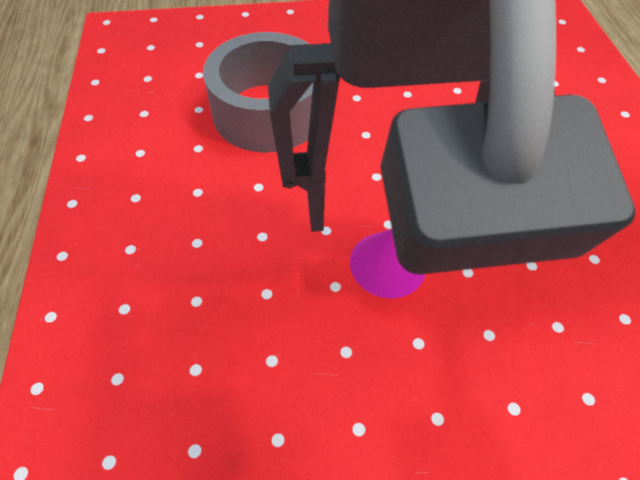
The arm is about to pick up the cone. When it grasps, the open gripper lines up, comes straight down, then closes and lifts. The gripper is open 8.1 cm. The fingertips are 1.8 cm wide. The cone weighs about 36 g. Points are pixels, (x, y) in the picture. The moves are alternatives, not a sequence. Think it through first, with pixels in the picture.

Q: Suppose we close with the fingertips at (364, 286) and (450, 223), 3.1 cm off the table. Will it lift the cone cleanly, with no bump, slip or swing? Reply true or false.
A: Way in: clear.
The fingers overlap it by 0.7 cm from their tips.
They meet a corner or a slope.
That's too steep for friction to hold.
Answer: false

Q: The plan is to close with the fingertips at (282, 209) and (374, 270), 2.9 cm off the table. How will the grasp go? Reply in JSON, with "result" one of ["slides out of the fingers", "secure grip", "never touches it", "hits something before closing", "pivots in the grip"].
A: Way in: clear.
Between the pads: nothing. They close 0.7 cm to the side of it.
Answer: {"result": "never touches it"}
